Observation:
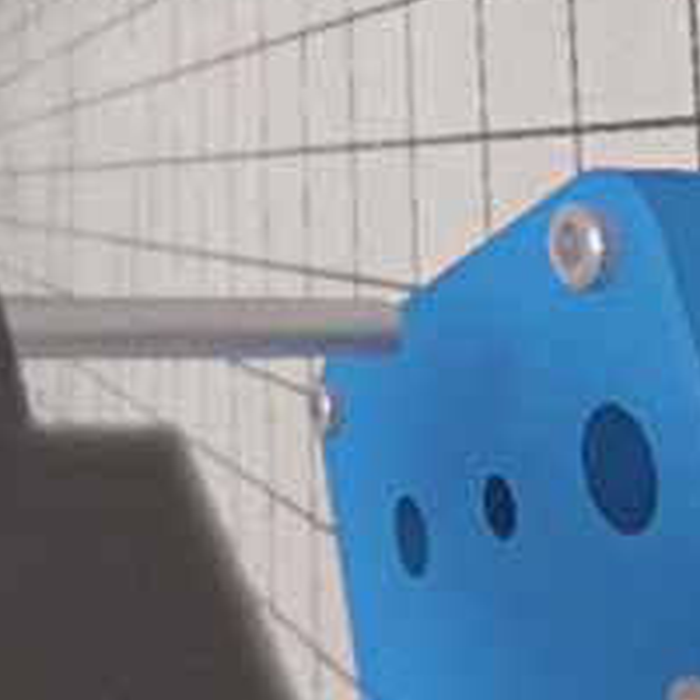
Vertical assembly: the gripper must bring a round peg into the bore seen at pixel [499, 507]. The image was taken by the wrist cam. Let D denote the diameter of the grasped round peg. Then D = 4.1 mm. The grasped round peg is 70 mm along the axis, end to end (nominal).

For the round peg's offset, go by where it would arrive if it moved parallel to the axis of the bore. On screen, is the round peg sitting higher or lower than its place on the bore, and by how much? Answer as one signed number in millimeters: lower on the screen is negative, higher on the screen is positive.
+11.9 mm
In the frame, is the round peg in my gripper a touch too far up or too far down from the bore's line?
up
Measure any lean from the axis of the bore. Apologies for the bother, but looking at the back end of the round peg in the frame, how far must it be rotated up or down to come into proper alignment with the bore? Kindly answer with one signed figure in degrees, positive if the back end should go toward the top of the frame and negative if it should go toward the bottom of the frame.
+2°
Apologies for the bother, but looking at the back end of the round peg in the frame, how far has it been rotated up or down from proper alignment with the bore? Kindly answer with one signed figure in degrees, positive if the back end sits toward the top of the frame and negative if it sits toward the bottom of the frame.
-2°
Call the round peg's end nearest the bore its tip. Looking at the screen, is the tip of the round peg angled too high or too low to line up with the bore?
Too high
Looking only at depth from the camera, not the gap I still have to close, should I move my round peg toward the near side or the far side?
Toward the far side.
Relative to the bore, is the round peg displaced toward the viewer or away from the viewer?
Toward the viewer
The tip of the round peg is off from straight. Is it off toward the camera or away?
away
